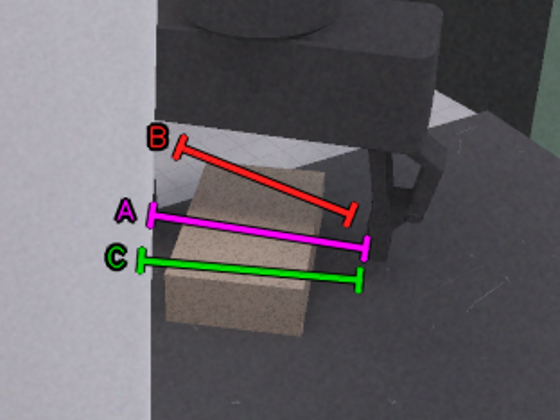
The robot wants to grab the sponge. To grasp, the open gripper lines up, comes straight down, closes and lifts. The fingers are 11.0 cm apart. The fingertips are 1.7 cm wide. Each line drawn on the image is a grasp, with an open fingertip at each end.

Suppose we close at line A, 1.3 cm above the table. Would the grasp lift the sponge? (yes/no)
yes
